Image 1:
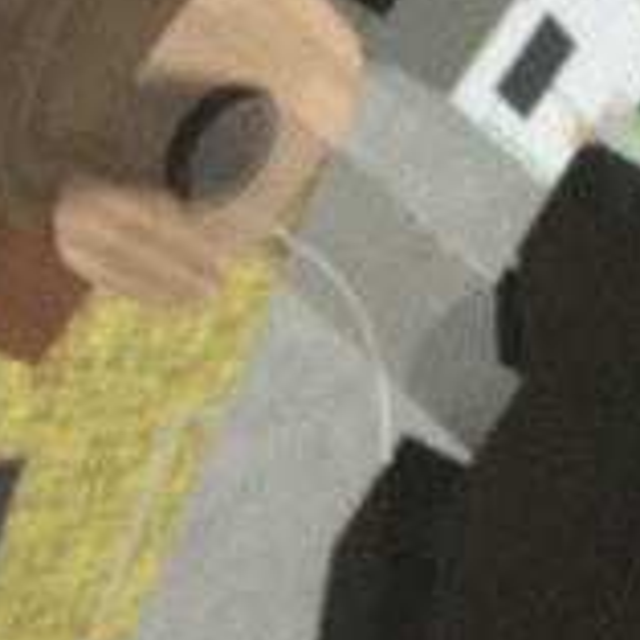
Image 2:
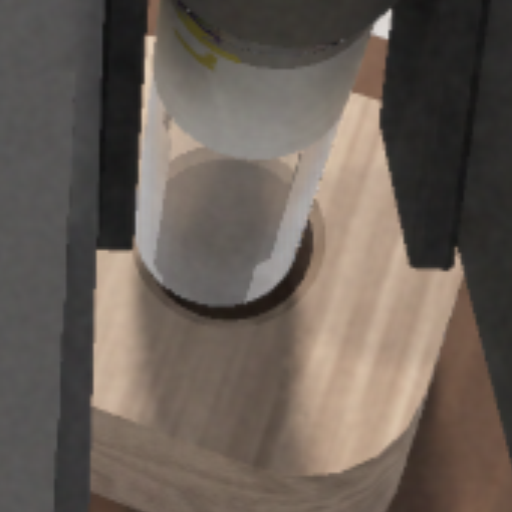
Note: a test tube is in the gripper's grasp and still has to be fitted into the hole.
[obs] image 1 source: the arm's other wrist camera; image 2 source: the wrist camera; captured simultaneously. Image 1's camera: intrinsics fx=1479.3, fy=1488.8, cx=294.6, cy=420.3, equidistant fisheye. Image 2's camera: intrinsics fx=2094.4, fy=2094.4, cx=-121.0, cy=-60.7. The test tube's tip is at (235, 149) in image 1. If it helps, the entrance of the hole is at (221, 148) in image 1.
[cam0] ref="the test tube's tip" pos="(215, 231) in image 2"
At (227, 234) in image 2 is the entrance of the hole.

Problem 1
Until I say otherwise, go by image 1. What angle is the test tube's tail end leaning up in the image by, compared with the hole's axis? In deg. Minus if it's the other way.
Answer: -4.5

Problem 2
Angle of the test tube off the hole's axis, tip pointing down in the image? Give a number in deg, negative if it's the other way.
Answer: -4.5

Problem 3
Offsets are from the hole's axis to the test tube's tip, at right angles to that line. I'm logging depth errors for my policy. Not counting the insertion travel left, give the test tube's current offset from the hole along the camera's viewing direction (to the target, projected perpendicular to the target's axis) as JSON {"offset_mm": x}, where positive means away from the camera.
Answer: {"offset_mm": -0.7}

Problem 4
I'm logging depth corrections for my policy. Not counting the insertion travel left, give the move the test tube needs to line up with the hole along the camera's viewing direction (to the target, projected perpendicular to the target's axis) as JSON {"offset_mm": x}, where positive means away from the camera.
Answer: {"offset_mm": 0.7}

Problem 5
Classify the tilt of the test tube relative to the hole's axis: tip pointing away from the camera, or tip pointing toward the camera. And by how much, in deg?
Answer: 1.4° toward

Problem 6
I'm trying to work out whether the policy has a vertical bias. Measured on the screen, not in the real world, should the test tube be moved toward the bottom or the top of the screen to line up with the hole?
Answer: Bottom

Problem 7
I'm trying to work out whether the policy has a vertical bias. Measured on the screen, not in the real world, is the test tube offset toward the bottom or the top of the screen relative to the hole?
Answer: Top
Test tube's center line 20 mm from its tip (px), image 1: (377, 272)
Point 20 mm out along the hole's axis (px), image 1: (369, 253)
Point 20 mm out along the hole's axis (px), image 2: (226, 133)
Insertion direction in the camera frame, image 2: [0.15, 0.46, 0.88]
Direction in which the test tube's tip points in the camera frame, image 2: [0.07, 0.45, 0.89]
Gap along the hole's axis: 0.0019 m
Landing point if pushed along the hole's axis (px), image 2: (215, 239)
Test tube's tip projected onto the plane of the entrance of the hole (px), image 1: (222, 140)

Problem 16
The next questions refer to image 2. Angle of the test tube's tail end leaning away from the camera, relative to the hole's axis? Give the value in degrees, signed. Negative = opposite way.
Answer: -0.2

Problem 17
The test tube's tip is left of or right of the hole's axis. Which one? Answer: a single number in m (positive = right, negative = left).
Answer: -0.0008

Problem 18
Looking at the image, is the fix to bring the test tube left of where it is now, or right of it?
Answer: The fix is to bring it right.
